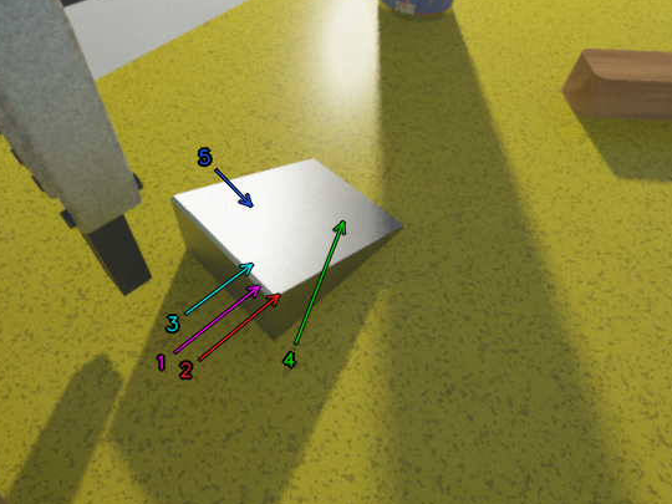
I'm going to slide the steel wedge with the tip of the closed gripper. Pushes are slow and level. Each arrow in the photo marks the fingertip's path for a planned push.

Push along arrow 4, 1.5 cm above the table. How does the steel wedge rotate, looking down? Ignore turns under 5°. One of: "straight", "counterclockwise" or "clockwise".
counterclockwise
